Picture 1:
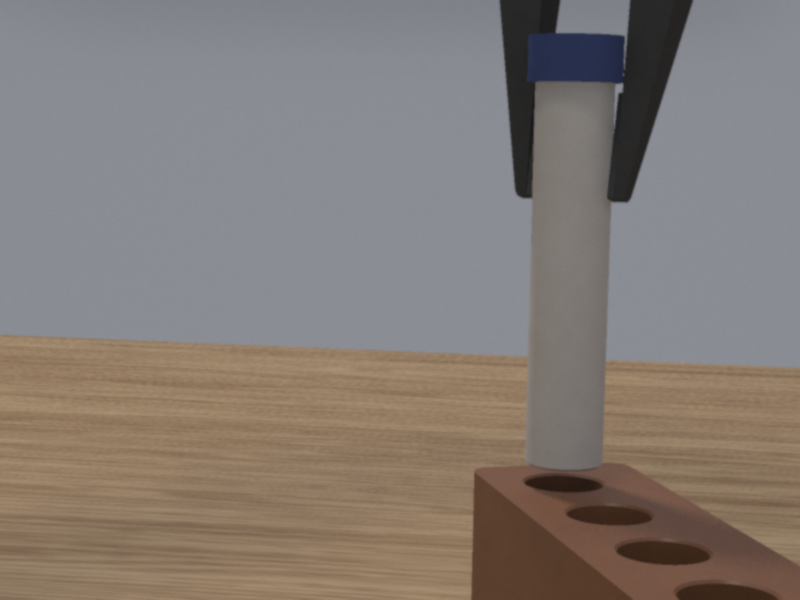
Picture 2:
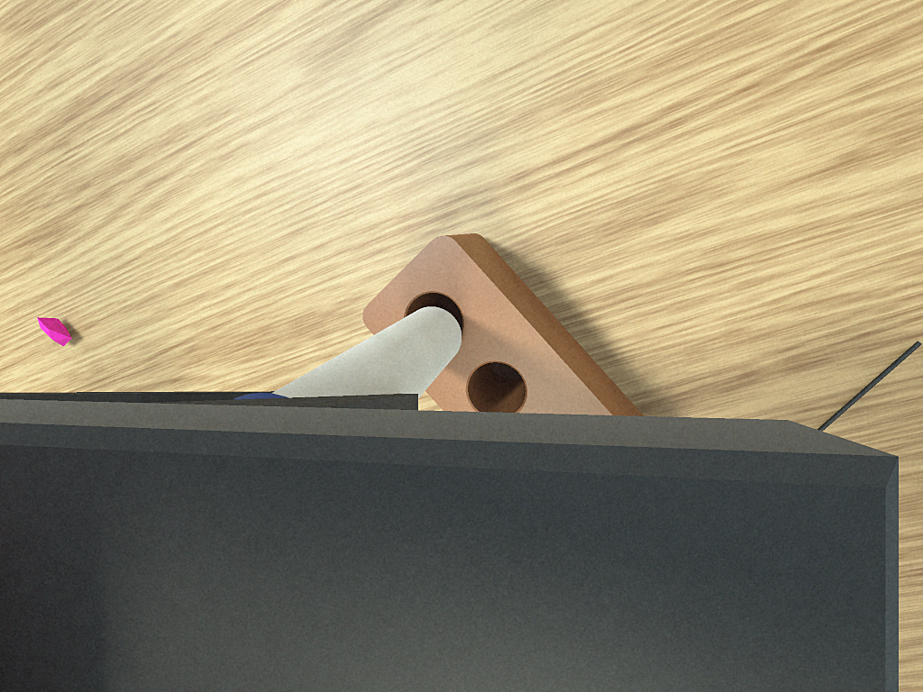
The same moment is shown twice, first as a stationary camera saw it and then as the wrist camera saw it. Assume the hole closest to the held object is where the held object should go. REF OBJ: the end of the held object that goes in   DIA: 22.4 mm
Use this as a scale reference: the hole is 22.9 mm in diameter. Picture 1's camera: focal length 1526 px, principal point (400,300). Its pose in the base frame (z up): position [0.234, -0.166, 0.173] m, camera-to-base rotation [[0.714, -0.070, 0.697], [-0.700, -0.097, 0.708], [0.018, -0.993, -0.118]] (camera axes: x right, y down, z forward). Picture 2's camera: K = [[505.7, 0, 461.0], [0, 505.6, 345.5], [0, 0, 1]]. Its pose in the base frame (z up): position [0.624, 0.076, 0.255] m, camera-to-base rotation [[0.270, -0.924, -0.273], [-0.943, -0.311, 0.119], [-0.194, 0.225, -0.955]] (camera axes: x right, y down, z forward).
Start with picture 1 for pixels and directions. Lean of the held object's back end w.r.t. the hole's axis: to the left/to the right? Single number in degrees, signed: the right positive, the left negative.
0
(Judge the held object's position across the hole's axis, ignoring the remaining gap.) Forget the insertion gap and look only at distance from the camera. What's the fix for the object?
Move it away from the camera.
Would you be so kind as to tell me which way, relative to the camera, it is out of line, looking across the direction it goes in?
Toward the camera
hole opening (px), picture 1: (563,482)
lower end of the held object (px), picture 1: (563,464)
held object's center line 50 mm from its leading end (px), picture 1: (568,292)
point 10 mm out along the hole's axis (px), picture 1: (564,448)
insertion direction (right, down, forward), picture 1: [-0.02, 0.99, 0.12]
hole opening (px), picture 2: (433,322)
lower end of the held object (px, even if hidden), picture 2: (433,335)
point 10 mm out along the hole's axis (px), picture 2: (426,327)
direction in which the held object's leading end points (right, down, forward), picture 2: [0.19, -0.22, 0.95]
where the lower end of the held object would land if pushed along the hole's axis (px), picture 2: (437,332)
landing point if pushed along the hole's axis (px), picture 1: (562,485)
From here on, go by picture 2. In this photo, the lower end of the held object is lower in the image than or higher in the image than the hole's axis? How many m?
lower, 0.0039 m
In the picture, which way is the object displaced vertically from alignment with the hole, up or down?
Down
